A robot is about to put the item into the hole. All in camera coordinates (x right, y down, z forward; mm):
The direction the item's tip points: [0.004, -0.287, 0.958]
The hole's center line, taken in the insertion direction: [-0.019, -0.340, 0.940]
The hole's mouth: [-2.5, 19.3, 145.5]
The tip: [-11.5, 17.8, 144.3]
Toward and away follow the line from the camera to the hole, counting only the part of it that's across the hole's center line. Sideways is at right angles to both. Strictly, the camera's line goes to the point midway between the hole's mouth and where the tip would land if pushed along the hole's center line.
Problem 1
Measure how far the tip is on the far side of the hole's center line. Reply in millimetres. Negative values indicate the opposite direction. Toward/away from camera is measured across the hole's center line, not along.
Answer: -1.2

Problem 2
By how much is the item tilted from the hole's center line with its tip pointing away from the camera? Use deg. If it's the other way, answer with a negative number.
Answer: +3

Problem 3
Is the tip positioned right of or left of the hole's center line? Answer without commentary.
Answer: Left

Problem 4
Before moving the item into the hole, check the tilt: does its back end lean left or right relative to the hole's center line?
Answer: Left
